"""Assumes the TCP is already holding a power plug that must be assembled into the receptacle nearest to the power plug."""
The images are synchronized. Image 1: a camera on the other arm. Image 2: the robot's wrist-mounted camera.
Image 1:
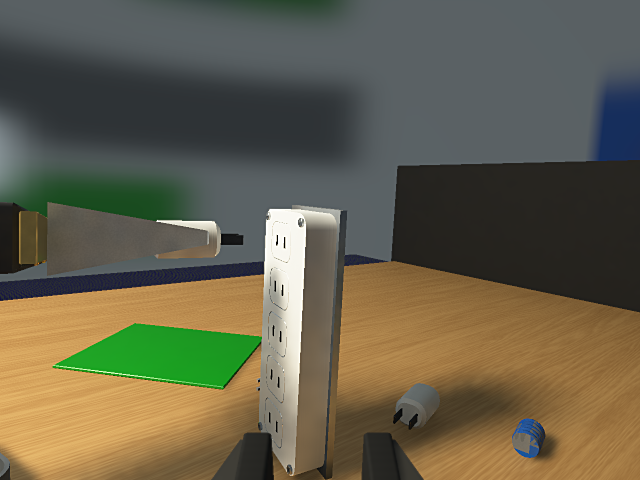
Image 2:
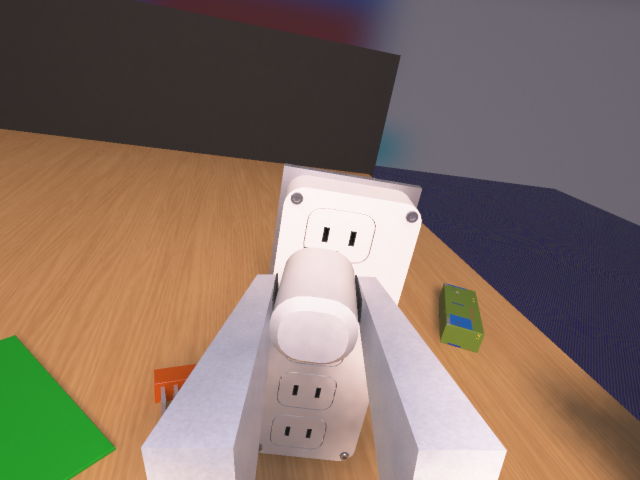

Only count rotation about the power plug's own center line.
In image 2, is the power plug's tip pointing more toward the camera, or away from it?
Away

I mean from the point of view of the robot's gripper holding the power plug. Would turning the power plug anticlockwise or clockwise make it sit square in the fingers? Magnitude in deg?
Anticlockwise, 5 deg

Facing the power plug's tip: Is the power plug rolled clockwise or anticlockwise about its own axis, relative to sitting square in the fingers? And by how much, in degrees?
Anticlockwise, 5 deg
